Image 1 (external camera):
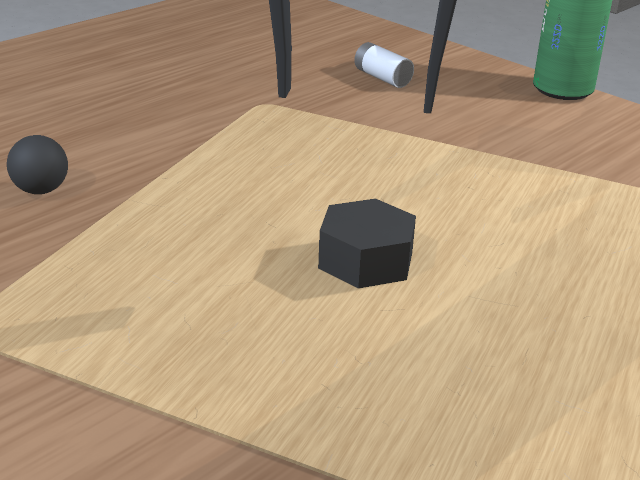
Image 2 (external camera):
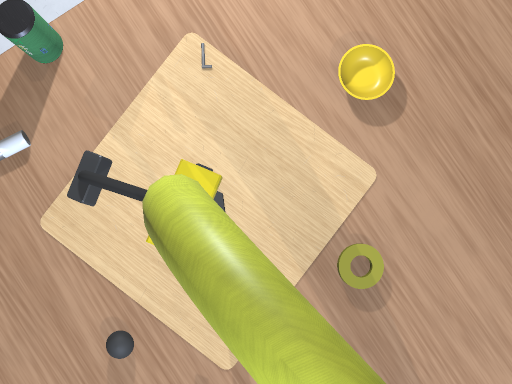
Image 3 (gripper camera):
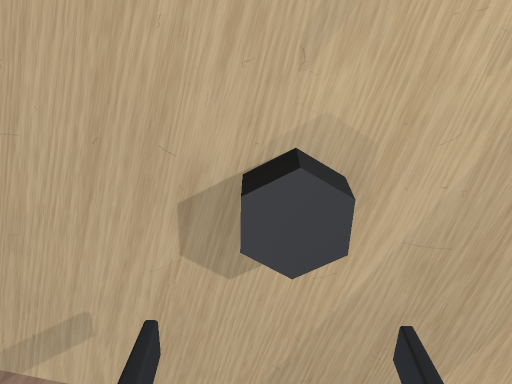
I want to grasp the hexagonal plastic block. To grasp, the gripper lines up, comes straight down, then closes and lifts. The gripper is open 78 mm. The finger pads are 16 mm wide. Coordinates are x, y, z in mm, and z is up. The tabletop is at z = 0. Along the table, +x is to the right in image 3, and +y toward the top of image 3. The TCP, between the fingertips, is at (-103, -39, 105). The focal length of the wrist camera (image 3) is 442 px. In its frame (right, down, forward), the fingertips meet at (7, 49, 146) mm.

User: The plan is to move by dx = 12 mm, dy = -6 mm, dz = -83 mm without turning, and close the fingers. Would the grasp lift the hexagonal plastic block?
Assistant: Yes

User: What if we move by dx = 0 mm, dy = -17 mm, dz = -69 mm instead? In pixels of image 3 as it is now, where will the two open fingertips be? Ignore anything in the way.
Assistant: (191, 261) and (350, 265)

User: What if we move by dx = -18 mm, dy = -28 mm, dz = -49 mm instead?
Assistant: (147, 307) and (318, 311)
